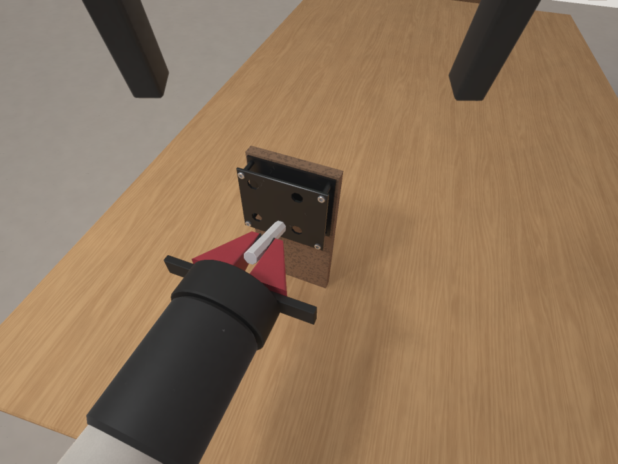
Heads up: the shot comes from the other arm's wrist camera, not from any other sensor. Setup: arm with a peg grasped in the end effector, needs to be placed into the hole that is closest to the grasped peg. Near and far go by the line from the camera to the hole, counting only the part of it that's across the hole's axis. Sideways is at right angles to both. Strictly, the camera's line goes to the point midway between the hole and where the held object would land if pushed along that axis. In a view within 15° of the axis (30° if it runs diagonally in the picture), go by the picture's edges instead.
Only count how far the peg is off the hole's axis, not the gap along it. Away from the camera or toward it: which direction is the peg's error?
Away from the camera.
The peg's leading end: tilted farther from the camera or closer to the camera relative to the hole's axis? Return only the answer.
Farther
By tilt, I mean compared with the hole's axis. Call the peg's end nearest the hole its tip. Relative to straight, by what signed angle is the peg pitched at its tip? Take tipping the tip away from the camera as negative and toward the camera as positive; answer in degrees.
-17.5°
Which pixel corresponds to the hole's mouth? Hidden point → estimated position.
(296, 197)
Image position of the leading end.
(280, 226)
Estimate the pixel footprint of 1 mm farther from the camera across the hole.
0.7
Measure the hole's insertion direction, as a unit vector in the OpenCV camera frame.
[0.37, -0.70, 0.62]
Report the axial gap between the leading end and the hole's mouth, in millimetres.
36.1
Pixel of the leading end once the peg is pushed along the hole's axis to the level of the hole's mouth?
(296, 199)
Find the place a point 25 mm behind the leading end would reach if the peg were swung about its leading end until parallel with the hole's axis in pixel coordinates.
(267, 247)
